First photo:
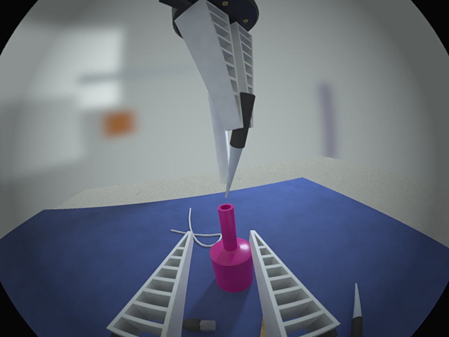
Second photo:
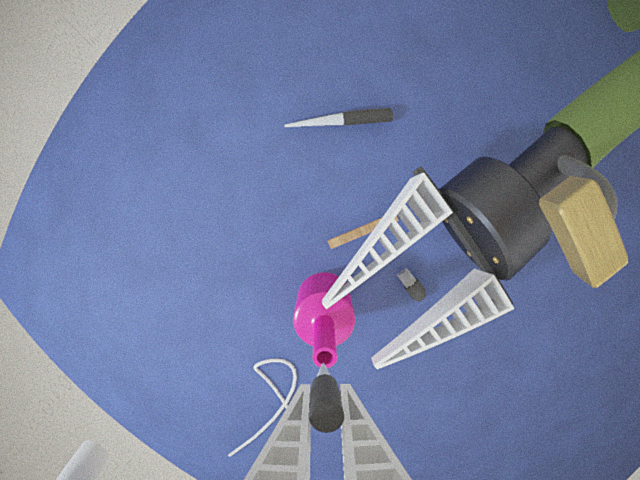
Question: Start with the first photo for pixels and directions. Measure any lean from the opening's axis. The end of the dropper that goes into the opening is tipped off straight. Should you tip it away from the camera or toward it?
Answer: toward
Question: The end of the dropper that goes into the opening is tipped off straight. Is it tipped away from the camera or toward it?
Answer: away
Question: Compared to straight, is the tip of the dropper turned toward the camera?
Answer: No
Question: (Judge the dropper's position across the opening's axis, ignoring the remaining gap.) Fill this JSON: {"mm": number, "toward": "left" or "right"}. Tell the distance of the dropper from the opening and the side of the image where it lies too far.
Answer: {"mm": 1.6, "toward": "right"}
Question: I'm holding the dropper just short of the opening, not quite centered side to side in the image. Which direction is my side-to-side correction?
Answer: Leftward.
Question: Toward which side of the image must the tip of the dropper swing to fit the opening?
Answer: Right
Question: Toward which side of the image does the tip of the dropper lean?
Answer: Left
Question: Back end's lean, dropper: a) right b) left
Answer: a
